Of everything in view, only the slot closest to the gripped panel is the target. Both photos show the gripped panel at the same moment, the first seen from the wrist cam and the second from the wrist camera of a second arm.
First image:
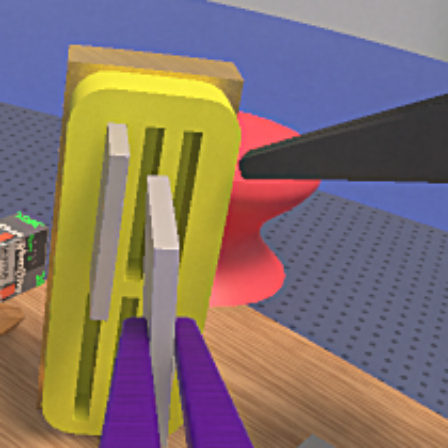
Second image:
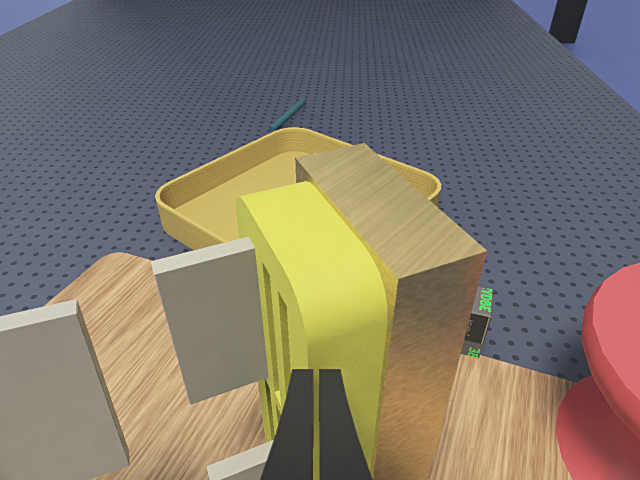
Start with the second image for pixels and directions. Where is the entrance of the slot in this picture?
[272, 341]
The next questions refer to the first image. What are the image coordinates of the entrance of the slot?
[144, 207]
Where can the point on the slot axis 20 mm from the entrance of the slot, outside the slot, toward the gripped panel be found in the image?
[148, 239]
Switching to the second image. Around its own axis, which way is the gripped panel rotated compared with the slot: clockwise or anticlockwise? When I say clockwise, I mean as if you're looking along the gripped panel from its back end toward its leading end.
anticlockwise
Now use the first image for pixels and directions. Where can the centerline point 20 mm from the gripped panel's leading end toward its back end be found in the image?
[157, 309]
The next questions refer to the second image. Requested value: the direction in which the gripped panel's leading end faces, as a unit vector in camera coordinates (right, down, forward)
[0.93, -0.21, 0.31]
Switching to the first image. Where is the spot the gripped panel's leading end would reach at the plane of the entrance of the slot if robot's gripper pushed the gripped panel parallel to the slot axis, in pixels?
[144, 202]
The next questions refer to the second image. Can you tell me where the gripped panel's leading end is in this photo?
[106, 390]
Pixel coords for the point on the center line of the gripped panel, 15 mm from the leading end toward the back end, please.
[34, 410]
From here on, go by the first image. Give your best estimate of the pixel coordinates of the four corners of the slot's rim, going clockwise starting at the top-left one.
[146, 126], [165, 128], [141, 283], [124, 281]
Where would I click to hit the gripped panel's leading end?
[154, 269]
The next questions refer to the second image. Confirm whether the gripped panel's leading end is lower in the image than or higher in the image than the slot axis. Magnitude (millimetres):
1.3 mm higher
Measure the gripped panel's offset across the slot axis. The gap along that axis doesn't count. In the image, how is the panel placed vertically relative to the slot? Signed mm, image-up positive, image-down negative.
+1.3 mm
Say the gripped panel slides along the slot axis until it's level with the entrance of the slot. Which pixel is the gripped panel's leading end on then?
[272, 336]
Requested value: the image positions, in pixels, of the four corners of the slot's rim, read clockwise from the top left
[262, 261], [269, 275], [281, 406], [274, 392]
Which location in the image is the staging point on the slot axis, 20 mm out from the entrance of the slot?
[195, 366]
